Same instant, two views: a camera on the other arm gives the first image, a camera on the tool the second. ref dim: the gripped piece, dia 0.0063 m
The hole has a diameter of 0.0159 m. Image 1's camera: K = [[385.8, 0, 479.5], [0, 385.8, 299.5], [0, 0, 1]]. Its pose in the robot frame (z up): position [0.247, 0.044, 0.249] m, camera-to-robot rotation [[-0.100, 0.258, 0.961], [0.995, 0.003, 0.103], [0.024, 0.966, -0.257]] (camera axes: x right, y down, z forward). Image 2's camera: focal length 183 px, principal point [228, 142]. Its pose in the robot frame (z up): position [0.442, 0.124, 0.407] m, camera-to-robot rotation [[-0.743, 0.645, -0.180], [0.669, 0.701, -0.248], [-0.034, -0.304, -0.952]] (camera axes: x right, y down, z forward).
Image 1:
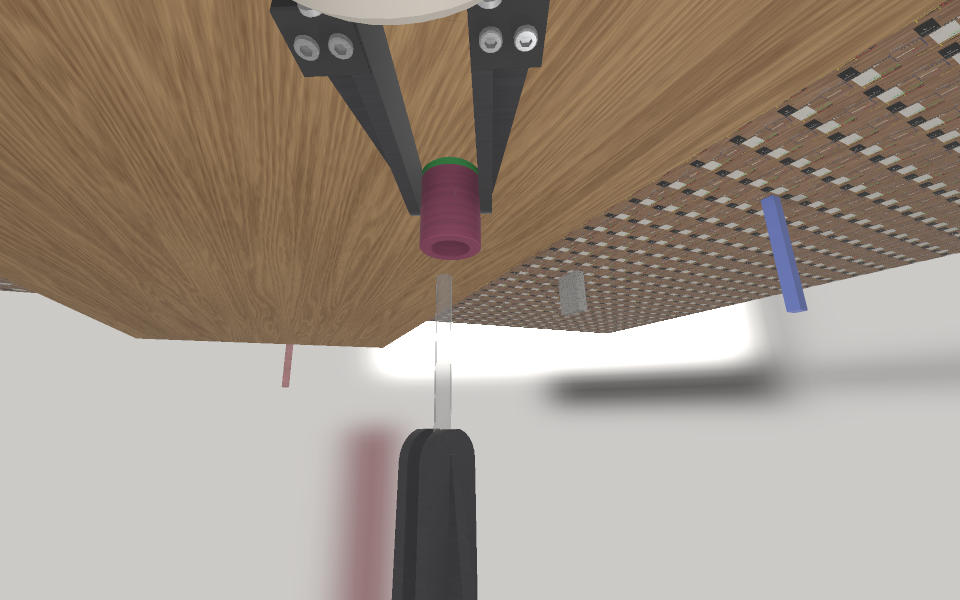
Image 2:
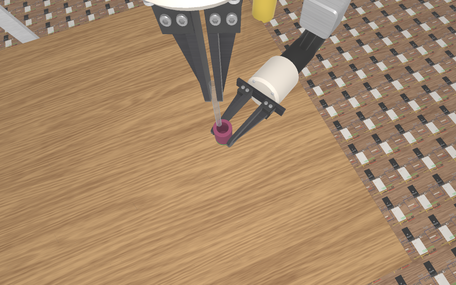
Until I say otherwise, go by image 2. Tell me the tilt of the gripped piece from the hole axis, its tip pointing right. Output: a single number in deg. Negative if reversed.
0
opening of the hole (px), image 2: [222, 127]
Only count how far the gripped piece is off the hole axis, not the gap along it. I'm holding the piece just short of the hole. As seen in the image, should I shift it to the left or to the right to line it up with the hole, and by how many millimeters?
To the right, 3.6 mm
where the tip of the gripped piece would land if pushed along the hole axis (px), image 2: [219, 127]
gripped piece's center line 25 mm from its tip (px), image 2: [217, 114]
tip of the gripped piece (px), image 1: [444, 276]
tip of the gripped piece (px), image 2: [219, 124]
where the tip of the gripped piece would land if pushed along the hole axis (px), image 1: [444, 251]
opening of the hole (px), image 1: [450, 248]
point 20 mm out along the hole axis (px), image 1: [450, 296]
